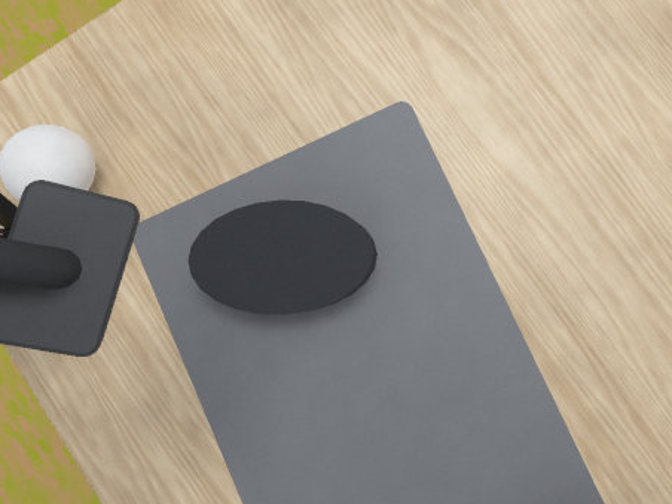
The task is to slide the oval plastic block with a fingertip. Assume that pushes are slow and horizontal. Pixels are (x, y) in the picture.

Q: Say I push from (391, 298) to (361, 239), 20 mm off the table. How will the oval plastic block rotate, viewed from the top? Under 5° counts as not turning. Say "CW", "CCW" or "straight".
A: CCW
